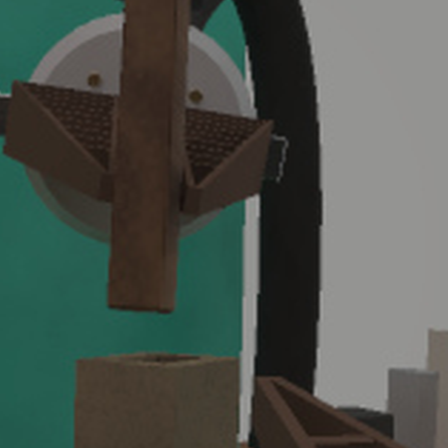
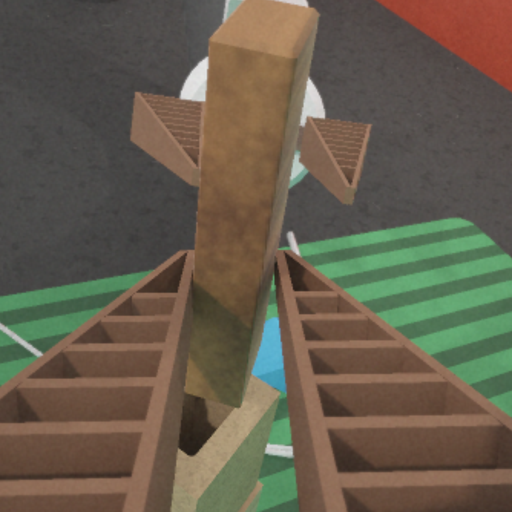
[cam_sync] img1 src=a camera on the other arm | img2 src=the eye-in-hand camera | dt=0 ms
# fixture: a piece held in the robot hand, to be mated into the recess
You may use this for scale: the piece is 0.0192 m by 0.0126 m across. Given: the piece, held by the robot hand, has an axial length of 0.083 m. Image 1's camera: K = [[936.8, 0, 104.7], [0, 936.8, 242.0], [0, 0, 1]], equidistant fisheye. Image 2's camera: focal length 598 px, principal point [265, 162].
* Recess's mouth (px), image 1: [161, 358]
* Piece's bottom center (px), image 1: [141, 311]
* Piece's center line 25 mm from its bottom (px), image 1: [147, 203]
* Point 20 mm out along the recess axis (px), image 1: [163, 273]
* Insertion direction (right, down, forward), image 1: [-0.02, 1.00, -0.04]
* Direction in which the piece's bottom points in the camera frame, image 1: [-0.06, 0.99, -0.09]
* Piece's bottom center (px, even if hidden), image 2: [224, 367]
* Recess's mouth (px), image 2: [196, 408]
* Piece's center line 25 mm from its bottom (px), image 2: [234, 290]
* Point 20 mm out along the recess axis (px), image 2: [205, 350]
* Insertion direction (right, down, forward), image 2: [-0.15, 0.84, 0.52]
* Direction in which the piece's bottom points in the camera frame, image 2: [-0.12, 0.82, 0.56]
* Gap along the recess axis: 11.1 mm
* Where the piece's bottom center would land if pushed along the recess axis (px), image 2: [219, 398]
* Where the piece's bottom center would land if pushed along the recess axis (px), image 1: [140, 359]

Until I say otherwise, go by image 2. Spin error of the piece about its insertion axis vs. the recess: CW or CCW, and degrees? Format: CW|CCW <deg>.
CCW 19

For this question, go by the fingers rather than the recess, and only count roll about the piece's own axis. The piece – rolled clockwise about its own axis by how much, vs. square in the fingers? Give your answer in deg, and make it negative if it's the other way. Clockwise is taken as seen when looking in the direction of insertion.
+16

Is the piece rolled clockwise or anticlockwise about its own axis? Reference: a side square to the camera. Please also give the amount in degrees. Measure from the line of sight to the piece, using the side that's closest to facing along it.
Clockwise, 11 deg

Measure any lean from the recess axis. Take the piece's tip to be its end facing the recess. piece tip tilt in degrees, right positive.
2

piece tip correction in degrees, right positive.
-2

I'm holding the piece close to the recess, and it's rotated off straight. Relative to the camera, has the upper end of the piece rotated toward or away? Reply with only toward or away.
toward

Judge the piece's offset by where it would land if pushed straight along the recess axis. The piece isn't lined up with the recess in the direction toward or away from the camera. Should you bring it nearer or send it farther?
Nearer

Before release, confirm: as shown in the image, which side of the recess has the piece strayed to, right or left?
Right

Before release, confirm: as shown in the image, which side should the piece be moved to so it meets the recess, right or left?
Left
